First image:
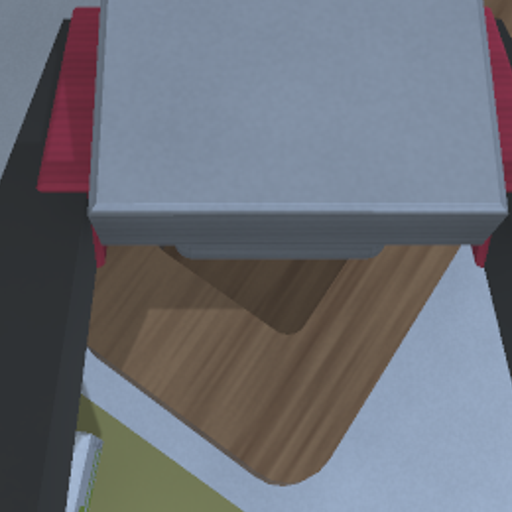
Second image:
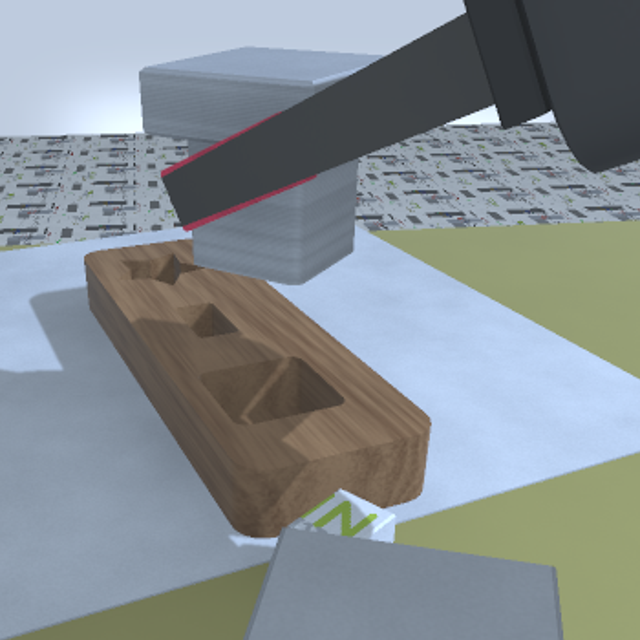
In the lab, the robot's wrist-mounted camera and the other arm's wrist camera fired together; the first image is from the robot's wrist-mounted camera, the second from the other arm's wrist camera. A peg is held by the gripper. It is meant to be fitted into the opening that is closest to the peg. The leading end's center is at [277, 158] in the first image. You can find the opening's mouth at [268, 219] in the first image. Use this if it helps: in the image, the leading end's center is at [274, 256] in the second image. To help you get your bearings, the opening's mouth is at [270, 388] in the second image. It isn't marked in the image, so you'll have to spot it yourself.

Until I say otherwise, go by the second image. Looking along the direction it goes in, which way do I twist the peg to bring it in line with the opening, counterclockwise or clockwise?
Twist it 35° clockwise.
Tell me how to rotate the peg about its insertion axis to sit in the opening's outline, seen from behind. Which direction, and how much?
Clockwise, 35 degrees
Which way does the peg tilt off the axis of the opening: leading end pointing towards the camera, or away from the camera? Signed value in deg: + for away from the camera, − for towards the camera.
0
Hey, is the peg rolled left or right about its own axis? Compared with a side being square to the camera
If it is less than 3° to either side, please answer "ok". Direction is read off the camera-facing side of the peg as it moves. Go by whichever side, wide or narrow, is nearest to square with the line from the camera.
left
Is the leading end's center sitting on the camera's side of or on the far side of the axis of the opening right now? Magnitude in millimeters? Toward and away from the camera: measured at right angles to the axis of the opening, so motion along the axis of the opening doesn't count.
0.5 mm to the camera's side
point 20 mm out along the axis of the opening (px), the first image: [272, 187]
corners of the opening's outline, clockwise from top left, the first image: [246, 107], [388, 198], [293, 342], [147, 240]
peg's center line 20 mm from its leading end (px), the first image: [283, 109]
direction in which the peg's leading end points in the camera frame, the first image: [0.01, 0.42, 0.91]
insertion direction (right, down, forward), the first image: [0.00, 0.41, 0.91]
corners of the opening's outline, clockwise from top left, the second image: [195, 374], [297, 354], [349, 403], [237, 427]
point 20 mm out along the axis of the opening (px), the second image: [270, 323]
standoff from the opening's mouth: 38.8 mm
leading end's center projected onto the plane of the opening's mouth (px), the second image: [273, 389]
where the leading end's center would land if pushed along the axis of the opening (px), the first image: [268, 224]
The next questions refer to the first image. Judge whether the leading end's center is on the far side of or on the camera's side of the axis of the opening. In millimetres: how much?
1.1 mm to the camera's side
